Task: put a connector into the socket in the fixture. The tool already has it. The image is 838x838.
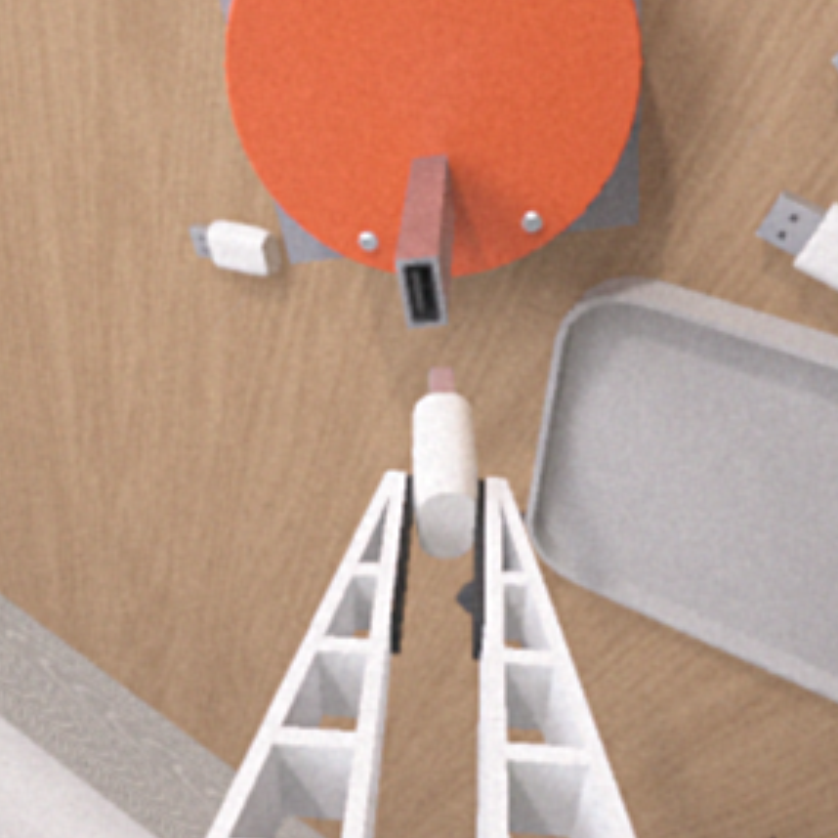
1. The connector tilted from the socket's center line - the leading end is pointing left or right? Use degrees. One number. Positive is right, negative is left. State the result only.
-4

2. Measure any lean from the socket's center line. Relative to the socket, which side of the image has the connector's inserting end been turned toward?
Left

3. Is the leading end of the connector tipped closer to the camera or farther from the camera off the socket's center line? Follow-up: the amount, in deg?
1° farther

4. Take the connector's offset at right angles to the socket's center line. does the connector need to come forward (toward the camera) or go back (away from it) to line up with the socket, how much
forward, 10.2 mm

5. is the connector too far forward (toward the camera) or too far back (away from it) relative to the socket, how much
too far back, 10.2 mm

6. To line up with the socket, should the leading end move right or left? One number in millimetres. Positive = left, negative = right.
5.6

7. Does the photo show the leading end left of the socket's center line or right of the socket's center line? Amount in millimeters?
5.6 mm right
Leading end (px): (440, 392)
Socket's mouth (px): (421, 293)
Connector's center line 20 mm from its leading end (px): (443, 458)
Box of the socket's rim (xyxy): [405, 264, 438, 320]
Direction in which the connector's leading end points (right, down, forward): [0.00, -0.65, 0.76]
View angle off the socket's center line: 30°
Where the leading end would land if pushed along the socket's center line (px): (444, 338)
